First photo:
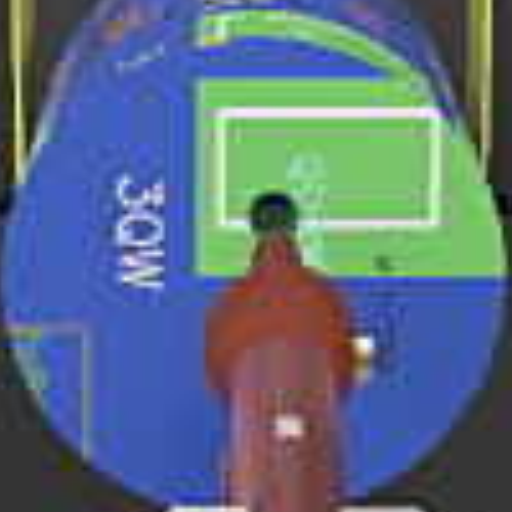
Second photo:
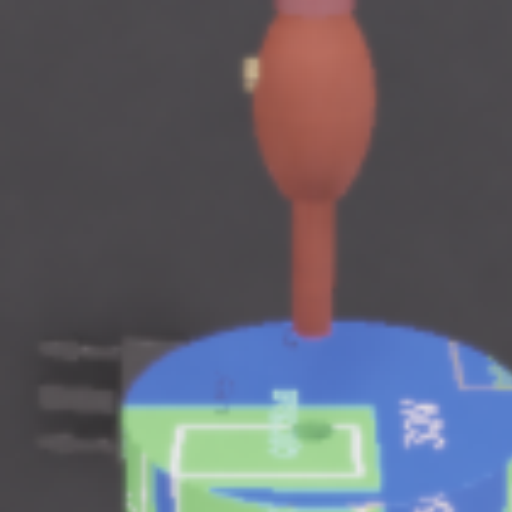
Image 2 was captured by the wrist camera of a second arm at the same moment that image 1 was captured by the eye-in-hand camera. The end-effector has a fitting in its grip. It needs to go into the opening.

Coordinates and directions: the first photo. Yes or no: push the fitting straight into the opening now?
Yes. It's lined up and straight, so guide it straight in.
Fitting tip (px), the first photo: (276, 254)
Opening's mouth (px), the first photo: (274, 217)
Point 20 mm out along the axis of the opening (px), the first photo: (278, 291)
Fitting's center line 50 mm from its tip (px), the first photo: (289, 502)
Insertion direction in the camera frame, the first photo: [0.01, -0.34, 0.94]
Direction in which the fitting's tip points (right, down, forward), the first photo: [0.01, -0.34, 0.94]
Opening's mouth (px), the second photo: (312, 430)
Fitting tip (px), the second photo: (312, 331)
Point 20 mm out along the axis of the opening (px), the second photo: (313, 235)
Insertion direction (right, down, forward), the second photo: [0.01, 0.92, 0.38]
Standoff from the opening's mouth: 10.4 mm
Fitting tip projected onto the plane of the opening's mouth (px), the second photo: (312, 430)
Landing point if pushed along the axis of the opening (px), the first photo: (274, 217)
